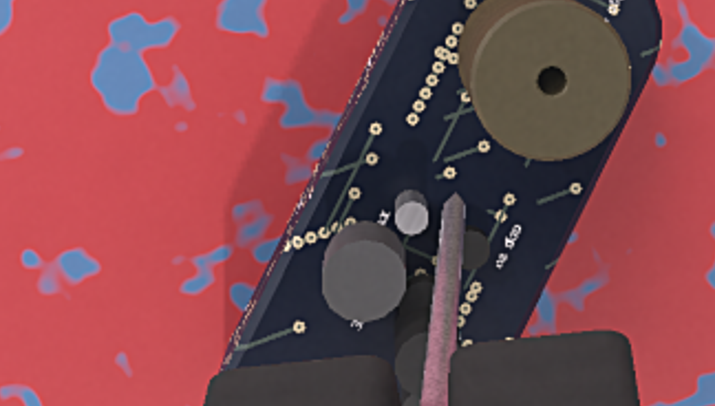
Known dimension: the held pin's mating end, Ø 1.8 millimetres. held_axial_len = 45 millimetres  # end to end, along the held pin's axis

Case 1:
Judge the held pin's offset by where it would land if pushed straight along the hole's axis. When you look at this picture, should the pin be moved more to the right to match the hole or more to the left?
right
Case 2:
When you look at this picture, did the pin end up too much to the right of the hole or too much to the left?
left
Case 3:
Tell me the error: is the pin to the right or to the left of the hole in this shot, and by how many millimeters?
To the left, 8.4 millimeters
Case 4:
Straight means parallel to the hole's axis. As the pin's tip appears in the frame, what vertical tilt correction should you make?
Tip tilted down
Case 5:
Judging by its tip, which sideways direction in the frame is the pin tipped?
Right
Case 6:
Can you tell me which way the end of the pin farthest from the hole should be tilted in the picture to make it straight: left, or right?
Right
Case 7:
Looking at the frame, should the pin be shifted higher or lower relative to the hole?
Higher
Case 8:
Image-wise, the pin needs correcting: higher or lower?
Higher
